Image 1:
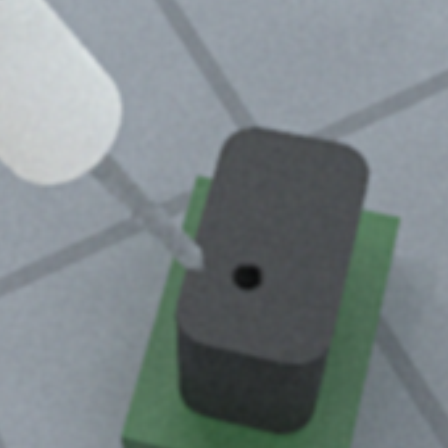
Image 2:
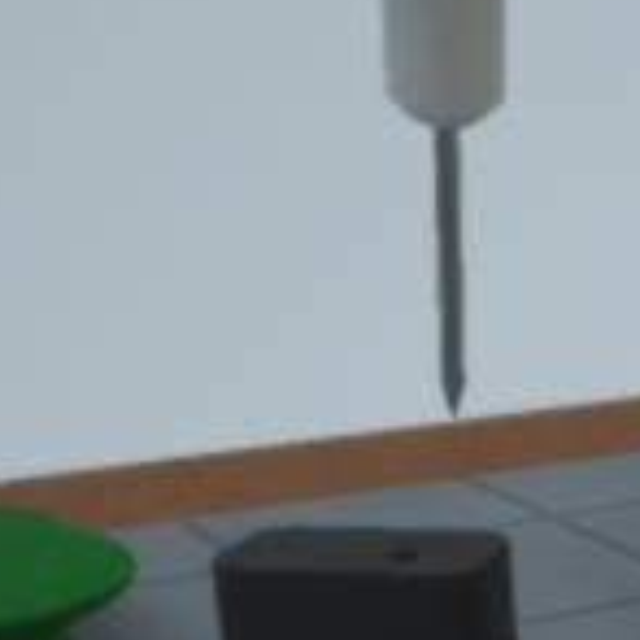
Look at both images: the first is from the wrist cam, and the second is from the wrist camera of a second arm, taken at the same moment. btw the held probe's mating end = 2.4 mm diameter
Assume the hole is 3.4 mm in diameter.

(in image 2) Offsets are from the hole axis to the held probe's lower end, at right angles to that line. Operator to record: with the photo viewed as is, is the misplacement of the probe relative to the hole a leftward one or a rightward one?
Rightward
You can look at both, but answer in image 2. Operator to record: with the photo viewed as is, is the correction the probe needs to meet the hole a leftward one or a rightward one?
Leftward
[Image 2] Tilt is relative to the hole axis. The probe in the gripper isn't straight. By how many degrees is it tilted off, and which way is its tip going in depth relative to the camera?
20°, tip away from the camera
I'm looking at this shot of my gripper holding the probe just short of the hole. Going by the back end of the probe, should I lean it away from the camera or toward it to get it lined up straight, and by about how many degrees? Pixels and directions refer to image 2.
Away from the camera, 20°
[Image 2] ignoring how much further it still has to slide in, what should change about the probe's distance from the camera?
make it farther
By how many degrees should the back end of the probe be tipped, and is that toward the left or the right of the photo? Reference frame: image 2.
3°, toward the left.
